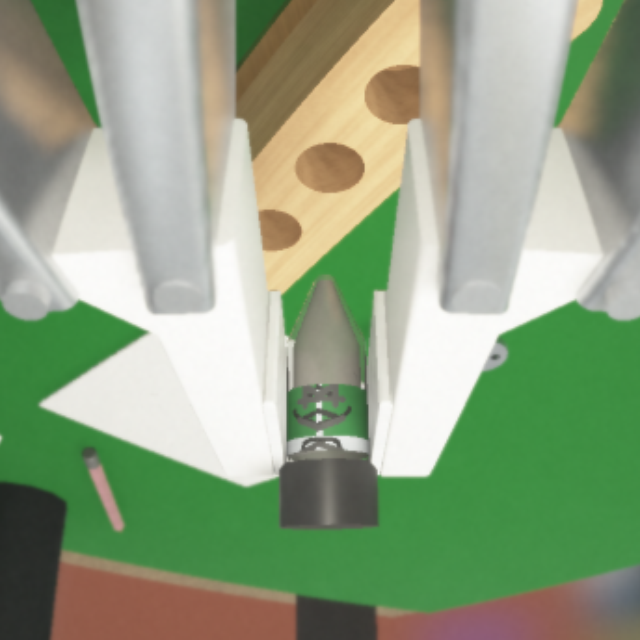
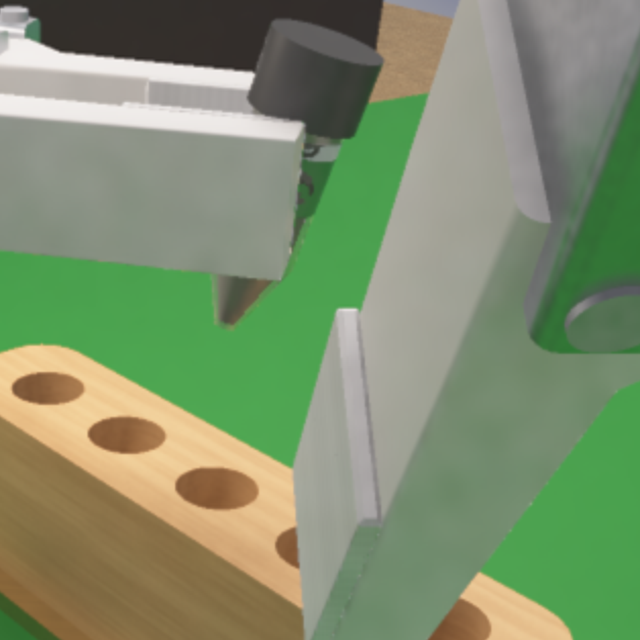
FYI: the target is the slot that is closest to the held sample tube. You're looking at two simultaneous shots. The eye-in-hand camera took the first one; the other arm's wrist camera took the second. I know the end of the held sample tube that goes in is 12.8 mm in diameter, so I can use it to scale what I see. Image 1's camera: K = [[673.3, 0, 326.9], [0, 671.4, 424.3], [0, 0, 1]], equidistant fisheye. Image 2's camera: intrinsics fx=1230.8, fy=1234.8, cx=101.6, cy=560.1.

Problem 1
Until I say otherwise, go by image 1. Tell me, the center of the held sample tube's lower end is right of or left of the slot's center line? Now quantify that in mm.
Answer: 1 mm left
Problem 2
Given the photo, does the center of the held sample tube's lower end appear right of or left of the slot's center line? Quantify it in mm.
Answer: 1 mm left
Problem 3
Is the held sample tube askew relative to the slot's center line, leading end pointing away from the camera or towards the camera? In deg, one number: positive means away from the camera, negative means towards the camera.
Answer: -14
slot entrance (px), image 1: (329, 168)
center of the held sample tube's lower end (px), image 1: (325, 278)
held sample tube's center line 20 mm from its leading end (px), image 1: (327, 393)
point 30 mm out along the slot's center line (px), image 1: (330, 289)
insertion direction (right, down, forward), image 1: [0.00, -0.90, 0.43]
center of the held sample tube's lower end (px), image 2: (225, 324)
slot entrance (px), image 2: (216, 487)
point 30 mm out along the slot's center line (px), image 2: (232, 313)
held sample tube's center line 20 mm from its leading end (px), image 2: (271, 197)
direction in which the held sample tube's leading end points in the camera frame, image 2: [-0.26, 0.77, 0.58]
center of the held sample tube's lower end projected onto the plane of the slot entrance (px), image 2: (210, 489)
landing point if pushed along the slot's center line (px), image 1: (325, 165)
